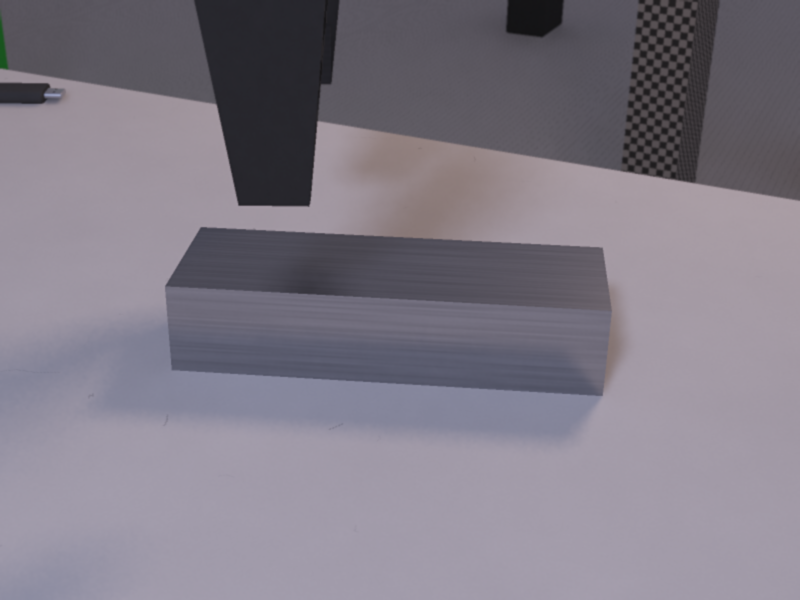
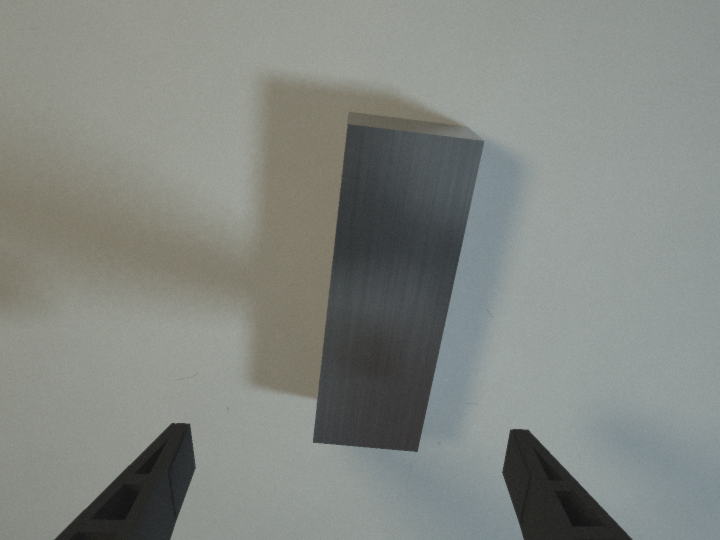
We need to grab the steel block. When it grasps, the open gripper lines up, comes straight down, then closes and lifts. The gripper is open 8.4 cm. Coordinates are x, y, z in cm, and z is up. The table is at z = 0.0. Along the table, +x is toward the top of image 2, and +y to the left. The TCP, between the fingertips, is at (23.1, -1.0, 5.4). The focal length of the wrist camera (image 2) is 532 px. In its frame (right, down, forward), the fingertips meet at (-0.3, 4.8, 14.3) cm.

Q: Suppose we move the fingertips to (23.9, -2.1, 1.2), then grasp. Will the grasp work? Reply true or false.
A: true

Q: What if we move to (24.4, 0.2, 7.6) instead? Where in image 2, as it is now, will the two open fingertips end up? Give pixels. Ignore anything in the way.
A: (102, 472) and (482, 478)

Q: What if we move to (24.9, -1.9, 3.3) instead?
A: (237, 346) and (524, 352)

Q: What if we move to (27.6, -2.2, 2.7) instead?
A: (243, 252) and (540, 260)
